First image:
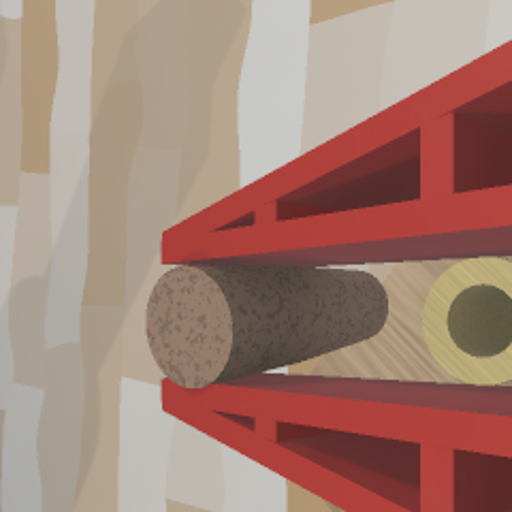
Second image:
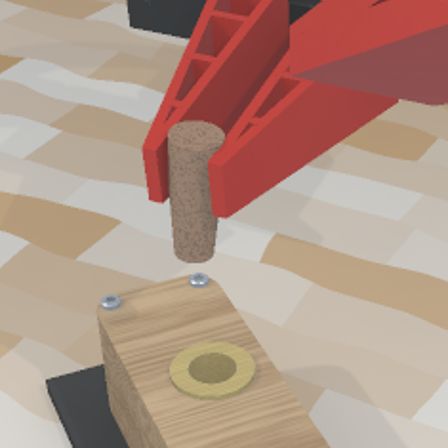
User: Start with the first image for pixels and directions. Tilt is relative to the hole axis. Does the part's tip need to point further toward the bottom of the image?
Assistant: Yes

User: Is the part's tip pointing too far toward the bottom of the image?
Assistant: No

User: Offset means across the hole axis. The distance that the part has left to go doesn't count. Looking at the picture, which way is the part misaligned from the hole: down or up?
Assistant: Up

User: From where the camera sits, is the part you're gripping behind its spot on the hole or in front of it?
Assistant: Behind

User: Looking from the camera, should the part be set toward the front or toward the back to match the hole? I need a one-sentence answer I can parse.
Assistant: It should be set toward the front.

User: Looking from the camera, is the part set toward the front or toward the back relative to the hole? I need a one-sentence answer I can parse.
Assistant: It is set toward the back.
